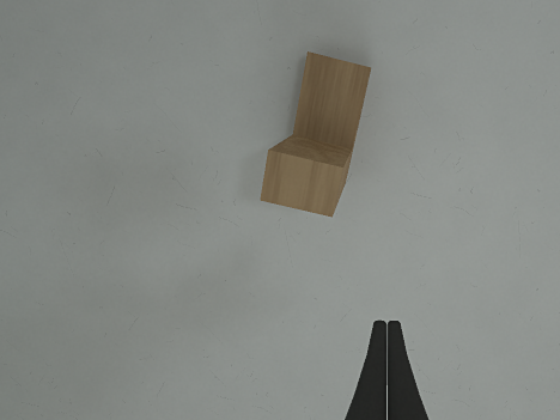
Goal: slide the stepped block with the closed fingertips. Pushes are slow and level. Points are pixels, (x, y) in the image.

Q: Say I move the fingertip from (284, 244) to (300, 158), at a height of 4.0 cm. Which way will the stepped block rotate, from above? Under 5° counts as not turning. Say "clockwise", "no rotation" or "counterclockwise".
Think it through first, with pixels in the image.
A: In the image, it goes mostly up.
The center of mass is at (319, 147). Projected to the push's height, it's at (314, 152).
The push's line passes left of the center of mass.
Pushing up, left of the center of mass, turns it clockwise.
Answer: clockwise
